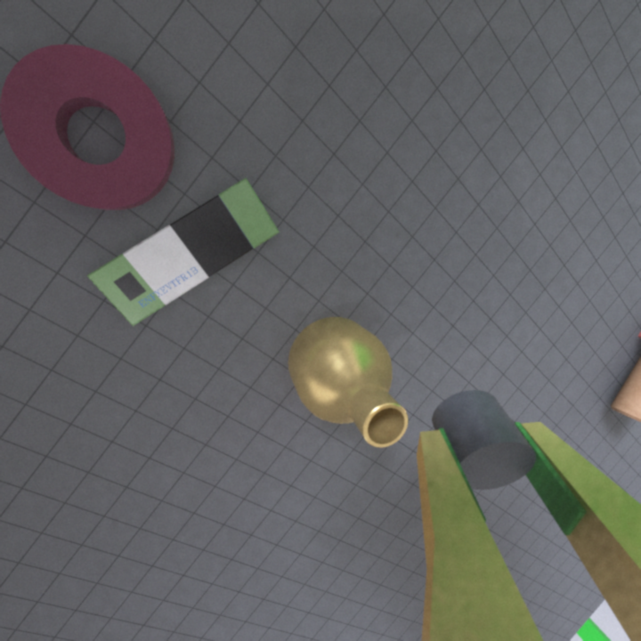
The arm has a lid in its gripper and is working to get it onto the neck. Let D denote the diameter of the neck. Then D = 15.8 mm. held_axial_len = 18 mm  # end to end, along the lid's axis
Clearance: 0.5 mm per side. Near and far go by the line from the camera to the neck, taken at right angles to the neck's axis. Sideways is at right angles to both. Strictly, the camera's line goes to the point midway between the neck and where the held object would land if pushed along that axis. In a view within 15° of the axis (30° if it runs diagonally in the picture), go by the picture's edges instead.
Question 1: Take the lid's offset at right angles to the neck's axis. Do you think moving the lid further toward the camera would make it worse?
No
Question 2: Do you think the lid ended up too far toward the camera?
No
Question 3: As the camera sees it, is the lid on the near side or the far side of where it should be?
the far side
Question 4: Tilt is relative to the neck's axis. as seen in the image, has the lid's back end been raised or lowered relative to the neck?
it's been lowered.
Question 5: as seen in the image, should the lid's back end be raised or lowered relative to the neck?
it should be raised.
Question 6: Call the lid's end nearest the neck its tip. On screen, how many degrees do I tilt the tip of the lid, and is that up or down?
20.3°, down
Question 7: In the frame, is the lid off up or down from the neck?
up
